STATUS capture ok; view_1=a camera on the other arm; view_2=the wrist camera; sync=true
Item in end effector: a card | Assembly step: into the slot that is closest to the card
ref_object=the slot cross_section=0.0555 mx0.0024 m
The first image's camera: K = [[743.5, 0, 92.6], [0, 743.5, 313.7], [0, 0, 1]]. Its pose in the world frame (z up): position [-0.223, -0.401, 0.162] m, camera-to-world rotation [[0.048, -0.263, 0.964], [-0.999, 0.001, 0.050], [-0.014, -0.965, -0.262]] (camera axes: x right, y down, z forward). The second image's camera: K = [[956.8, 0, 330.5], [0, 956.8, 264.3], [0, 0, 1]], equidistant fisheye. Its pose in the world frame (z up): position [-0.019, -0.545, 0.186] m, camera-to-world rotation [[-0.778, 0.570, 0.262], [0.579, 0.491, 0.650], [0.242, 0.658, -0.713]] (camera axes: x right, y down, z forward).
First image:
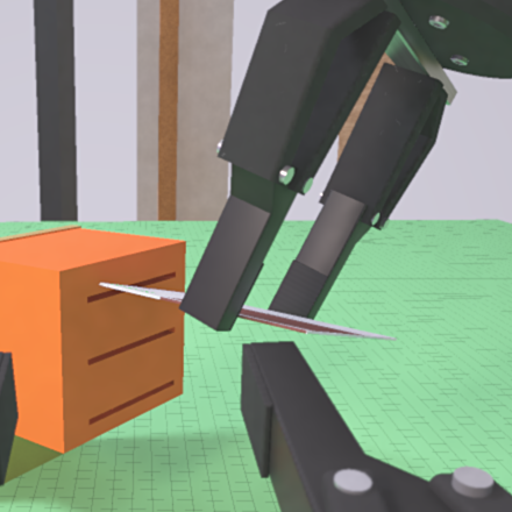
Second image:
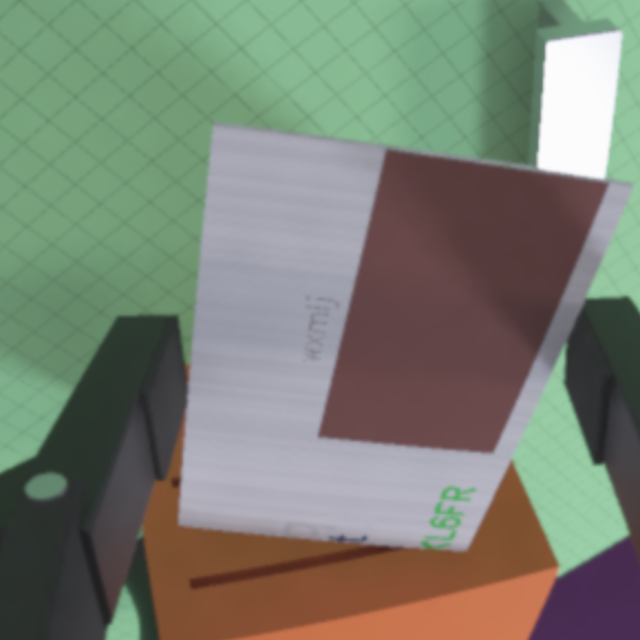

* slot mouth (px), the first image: (134, 286)
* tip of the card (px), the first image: (150, 289)
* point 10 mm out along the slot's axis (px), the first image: (155, 290)
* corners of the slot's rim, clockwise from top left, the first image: (87, 296), (175, 271), (175, 277), (87, 303)
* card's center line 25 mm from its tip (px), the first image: (200, 301)
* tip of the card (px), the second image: (324, 538)
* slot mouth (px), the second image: (333, 557)
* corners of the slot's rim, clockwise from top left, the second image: (188, 578), (468, 523), (472, 533), (190, 589)
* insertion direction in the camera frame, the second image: [-0.03, 0.74, 0.67]
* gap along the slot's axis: 6 mm
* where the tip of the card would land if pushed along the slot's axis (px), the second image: (323, 556)
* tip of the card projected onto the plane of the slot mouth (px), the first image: (137, 287)
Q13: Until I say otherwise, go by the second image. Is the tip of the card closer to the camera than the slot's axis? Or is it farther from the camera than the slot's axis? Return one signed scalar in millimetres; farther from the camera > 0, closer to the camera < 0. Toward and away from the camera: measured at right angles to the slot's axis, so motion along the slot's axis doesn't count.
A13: 0
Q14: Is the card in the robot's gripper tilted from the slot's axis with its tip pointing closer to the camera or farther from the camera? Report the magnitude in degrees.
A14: 2° closer
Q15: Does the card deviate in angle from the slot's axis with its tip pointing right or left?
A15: left
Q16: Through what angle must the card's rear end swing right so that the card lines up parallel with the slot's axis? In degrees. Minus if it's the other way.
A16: -8
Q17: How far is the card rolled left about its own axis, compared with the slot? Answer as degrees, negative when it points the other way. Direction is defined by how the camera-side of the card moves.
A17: 14
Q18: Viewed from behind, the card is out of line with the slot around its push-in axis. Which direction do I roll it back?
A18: Counterclockwise
